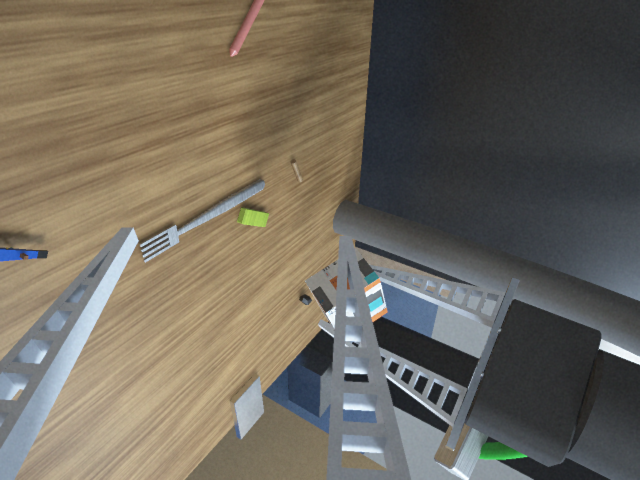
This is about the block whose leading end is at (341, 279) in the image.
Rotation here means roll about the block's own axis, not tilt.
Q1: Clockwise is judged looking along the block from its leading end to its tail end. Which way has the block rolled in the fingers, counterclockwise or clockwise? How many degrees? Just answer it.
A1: clockwise, 30°
